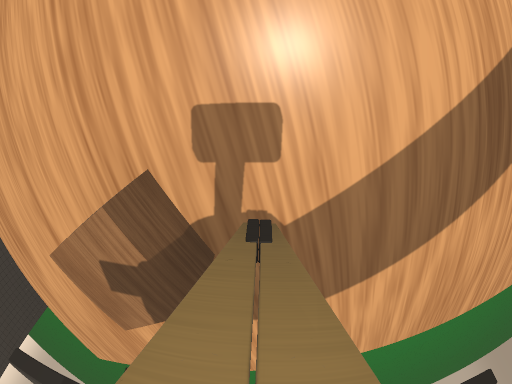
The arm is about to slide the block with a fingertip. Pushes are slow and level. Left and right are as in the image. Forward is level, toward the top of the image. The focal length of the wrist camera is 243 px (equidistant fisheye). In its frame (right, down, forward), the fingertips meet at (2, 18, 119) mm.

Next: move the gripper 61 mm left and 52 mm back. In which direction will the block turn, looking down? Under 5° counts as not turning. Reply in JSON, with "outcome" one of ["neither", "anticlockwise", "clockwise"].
{"outcome": "clockwise"}

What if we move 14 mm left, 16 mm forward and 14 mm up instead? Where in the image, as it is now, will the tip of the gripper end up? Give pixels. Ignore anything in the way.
(225, 215)

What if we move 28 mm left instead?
(203, 227)
